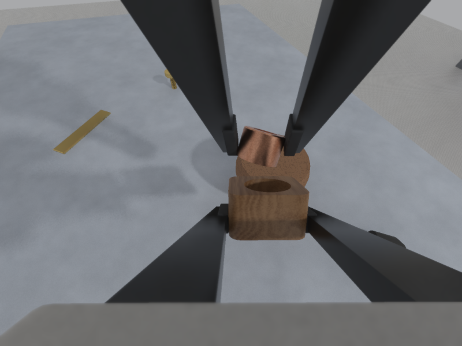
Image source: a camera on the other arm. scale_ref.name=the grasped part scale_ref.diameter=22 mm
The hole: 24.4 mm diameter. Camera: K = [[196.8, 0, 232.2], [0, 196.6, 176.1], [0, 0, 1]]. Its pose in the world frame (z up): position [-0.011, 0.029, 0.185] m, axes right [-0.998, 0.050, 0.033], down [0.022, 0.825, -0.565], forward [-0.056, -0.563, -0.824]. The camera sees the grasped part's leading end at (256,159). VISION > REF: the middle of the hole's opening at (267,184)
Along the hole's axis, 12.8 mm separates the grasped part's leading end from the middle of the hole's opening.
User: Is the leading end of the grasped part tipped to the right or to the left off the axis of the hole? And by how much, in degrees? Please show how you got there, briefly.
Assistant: Leading end at (256,159)
10 mm back along its center line: (262,141)
If it were straight, that would be at (256,140)
The difference has a component of 5.4 px to the right
At about 1.96 px/mm, that's 5.4 / 1.96 = 2.8 mm
Its tail end leans asin(2.8 / 10) = 16° that way, so its leading end points to the left
Answer: left, 16°

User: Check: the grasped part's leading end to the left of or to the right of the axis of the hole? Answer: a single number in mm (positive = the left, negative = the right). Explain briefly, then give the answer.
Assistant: Leading end at (256,159), hole at (267,184)
Gap along the axis ≈ 12.8 mm
Pushed straight in, it lands at (255,182)
Its miss has a component of 11.5 px to the left
Scale that way ≈ 1.89 px/mm
Offset = 11.5 / 1.89 = 6.1 mm
Answer: 6.1

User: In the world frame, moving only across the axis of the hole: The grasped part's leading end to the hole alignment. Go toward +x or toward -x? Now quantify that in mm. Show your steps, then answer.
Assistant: Move to the right ≈ 6.1 mm, along [-0.98, 0.16, 0.14]
Move further from the camera ≈ -2.8 mm, along [-0.21, -0.74, -0.64]
x: 6.1 × -0.98 + -2.8 × -0.21 = -5.4 mm
Answer: -x, 5.4 mm

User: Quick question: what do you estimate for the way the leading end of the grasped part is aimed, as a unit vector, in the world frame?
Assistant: [0.27, 0.57, -0.78]

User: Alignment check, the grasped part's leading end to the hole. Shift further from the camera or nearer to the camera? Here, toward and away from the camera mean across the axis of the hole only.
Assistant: nearer

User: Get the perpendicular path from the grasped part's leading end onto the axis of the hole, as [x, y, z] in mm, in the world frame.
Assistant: [-5.4, 3.0, 2.6]

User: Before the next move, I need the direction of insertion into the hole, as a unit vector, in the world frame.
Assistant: [0.00, 0.65, -0.76]

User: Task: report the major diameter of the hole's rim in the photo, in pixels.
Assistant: 47 px

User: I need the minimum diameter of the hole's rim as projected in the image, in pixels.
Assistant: 14 px

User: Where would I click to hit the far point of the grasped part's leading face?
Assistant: (256,155)

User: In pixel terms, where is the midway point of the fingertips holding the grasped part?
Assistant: (260,147)

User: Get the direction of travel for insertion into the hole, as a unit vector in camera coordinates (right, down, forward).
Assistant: [0.01, 0.97, 0.25]

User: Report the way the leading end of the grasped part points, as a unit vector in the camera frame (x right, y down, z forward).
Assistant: [-0.26, 0.92, 0.30]
